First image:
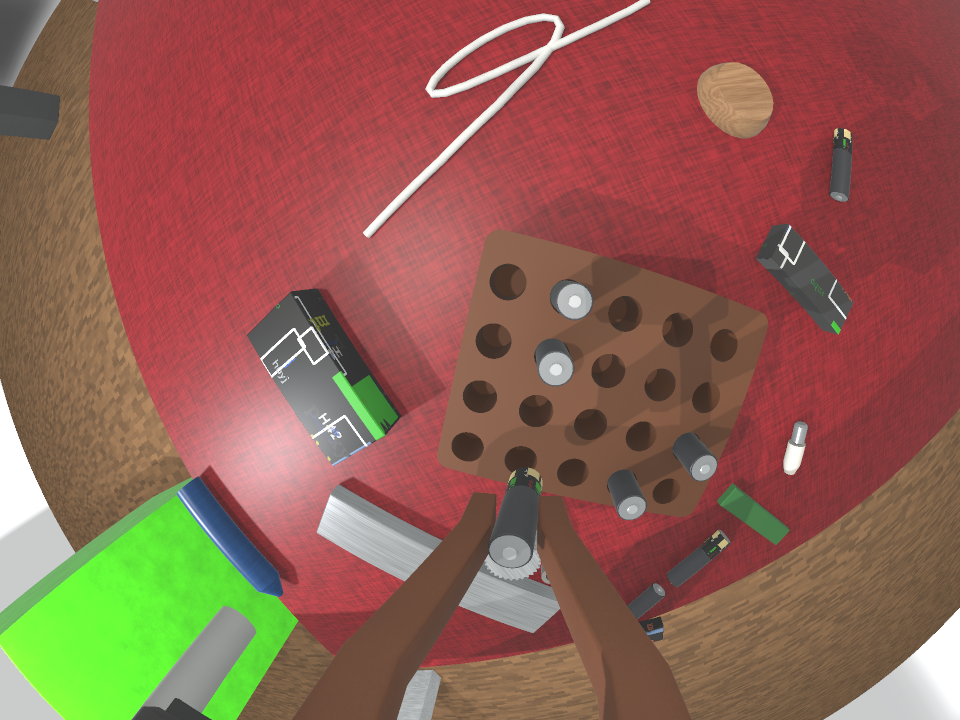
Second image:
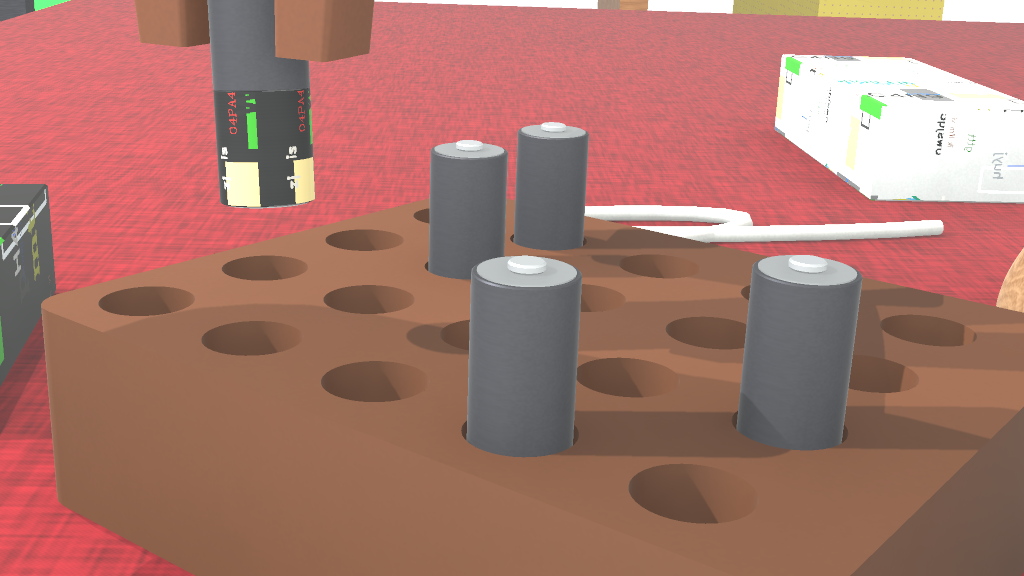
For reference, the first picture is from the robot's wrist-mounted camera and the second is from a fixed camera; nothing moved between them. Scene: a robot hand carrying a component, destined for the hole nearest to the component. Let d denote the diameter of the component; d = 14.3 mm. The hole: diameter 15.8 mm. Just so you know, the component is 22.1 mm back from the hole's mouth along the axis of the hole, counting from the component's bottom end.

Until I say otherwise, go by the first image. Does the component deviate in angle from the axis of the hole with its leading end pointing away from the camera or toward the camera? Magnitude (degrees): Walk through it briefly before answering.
If it were straight, the component would be seen about 31° from end-on
It's seen about 27° from end-on
Its tail end leans 31 - 27 = 4° toward the camera, so its leading end points away from the camera
Answer: 4° away
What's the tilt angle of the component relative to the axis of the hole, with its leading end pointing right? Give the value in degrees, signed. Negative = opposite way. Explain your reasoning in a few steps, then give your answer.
Leading end at [525, 481]
50 mm back along its center line: [510, 552]
If it were straight, that would be at [523, 561]
The difference has a component of 14.0 px left
At about 3.21 px/mm, that's 14.0 / 3.21 = 4.4 mm
Its tail end leans asin(4.4 / 50) = 5° that way, so its leading end points right
Answer: 5
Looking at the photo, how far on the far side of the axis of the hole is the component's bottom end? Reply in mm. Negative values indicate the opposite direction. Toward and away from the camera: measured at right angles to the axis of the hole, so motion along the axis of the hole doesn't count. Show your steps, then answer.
The first image: leading end at [525, 481], hole at [520, 460]
The second image: leading end at [268, 202], hole at [252, 337]
Let g be the gap along the axis, d the offset away from the first image's camera, and s the offset to the right in the first image
s ≈ 2.6 mm
In the first image it looks 9.1 mm out along the axis: 0.47 g + 0.88 d - 0.01 s = 9.1
In the second image it looks 20.6 mm out along the axis: 0.94 g - 0.28 d - 0.2 s = 20.6
Solving: g = 22.0 mm, d = -1.4 mm
Answer: -1.4
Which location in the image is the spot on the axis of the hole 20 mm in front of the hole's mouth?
[519, 482]
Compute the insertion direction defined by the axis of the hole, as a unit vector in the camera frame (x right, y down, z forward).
[0.11, -0.23, 0.97]
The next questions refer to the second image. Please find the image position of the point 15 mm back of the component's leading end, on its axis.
[262, 103]
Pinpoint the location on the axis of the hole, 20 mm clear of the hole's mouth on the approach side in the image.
[249, 215]
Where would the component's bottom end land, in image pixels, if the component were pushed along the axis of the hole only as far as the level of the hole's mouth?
[271, 337]
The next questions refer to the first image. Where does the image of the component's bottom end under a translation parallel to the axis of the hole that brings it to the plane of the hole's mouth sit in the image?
[526, 458]
